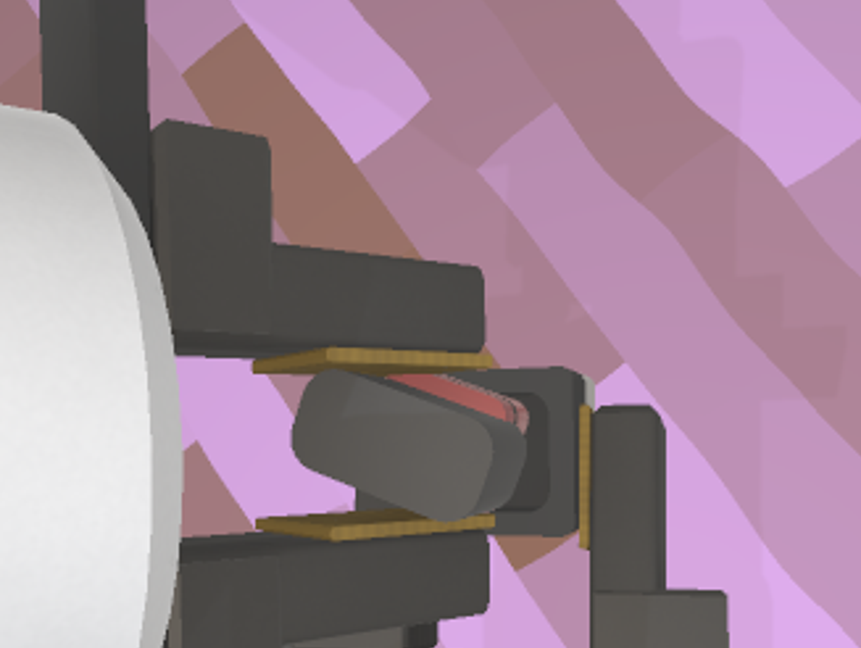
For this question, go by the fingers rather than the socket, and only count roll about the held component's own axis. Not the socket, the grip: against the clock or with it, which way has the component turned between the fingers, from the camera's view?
with

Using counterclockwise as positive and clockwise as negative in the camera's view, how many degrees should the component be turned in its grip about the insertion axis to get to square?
+21°

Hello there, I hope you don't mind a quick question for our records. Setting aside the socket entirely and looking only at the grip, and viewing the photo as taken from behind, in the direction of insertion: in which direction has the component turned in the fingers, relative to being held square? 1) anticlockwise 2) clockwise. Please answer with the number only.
2

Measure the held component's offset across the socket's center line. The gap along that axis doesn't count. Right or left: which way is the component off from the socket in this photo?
It's off to the left.

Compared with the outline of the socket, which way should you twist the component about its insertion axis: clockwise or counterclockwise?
Twist it counterclockwise.

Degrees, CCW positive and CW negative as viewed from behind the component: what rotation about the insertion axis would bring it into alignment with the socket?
21°

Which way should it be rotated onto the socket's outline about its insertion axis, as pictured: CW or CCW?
CCW

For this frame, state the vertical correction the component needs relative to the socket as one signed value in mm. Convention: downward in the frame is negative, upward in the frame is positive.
-1.9 mm

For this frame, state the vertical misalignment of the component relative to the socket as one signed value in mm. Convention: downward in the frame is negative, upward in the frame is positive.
+1.9 mm

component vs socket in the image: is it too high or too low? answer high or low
high
